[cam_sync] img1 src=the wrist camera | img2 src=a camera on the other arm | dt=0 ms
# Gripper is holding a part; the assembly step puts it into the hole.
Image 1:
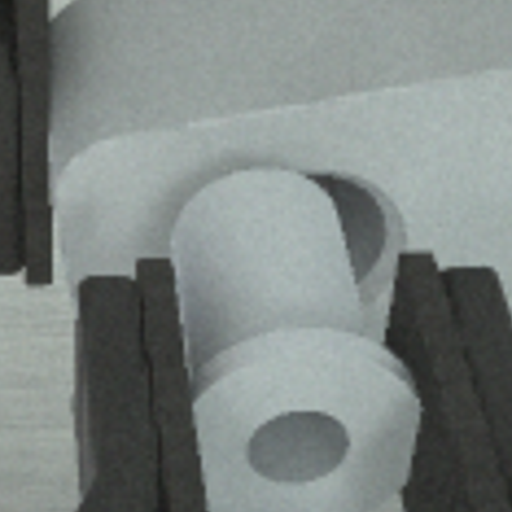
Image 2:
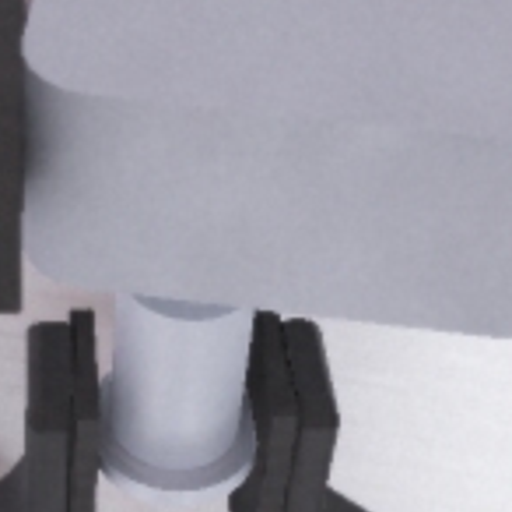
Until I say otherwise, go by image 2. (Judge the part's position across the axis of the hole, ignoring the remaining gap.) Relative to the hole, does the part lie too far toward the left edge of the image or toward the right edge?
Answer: It lies too far toward the left edge.
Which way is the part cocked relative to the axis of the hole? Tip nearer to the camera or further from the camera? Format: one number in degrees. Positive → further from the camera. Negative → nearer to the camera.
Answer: 0
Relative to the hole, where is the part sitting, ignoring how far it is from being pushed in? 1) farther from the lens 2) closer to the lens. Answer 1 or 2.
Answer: 2
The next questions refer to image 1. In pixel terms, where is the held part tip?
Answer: (255, 237)
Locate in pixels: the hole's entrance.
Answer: (306, 252)
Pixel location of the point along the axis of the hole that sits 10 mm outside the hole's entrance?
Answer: (328, 348)
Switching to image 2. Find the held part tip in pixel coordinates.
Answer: (188, 268)
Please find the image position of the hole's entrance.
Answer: (240, 197)
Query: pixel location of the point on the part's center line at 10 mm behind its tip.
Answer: (179, 356)
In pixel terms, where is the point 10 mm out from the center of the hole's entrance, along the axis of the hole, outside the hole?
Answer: (229, 288)
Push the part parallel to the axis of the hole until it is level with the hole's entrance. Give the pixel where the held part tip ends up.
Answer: (191, 235)
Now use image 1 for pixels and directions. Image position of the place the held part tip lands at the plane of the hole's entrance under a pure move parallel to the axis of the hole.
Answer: (248, 204)
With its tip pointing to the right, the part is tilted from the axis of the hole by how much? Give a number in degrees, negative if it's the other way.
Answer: 0
